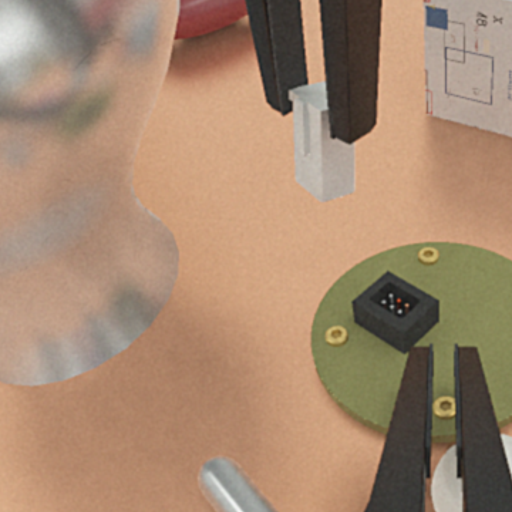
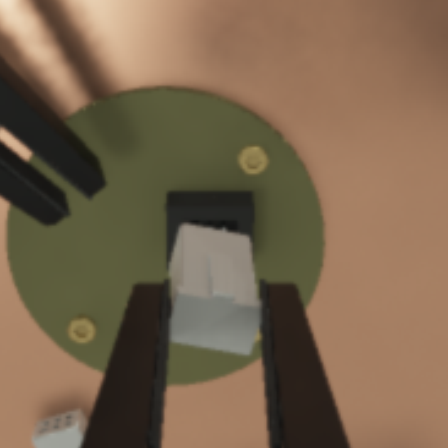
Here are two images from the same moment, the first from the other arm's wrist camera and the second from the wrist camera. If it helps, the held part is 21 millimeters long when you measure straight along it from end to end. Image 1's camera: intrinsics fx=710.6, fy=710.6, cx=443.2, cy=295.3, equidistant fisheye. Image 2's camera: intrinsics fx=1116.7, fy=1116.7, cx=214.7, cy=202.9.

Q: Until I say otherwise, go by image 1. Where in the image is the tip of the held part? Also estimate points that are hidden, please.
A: (324, 186)

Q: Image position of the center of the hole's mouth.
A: (395, 299)

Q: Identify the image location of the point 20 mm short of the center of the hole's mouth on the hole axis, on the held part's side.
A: (390, 247)

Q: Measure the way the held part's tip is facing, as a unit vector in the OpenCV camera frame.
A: [-0.07, 0.79, 0.61]

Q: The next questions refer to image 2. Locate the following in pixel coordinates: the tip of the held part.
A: (210, 249)

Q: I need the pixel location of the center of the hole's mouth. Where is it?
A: (210, 238)

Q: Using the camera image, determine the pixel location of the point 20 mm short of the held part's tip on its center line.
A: (214, 319)

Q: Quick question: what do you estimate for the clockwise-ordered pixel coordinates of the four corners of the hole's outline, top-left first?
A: (181, 219), (238, 219), (238, 257), (181, 257)

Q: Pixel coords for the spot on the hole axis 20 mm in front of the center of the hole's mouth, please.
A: (209, 275)

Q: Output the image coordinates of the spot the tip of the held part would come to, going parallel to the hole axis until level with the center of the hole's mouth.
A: (211, 156)

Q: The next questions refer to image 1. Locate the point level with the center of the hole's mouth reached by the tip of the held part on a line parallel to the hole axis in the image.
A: (348, 340)

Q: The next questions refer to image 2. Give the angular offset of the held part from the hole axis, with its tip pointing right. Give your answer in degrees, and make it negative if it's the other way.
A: -2

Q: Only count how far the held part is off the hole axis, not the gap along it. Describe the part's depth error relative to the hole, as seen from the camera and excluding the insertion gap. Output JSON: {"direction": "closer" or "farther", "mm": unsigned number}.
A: {"direction": "closer", "mm": 19}

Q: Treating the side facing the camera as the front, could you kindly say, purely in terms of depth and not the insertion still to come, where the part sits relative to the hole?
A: In front of it

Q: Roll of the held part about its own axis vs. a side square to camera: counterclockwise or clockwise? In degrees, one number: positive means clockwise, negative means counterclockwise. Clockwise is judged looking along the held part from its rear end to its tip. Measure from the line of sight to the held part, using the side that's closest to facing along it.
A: 17

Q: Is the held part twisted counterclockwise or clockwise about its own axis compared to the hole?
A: clockwise

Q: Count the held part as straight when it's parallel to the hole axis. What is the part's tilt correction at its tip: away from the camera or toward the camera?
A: The tip needs 10° away from the camera.

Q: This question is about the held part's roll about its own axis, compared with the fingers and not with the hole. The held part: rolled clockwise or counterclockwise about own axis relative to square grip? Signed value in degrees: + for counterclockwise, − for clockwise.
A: -14

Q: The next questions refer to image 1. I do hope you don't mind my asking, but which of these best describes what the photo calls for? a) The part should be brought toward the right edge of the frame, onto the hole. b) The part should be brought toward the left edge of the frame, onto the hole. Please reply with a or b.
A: a

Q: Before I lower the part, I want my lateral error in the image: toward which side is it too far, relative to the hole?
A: The left.
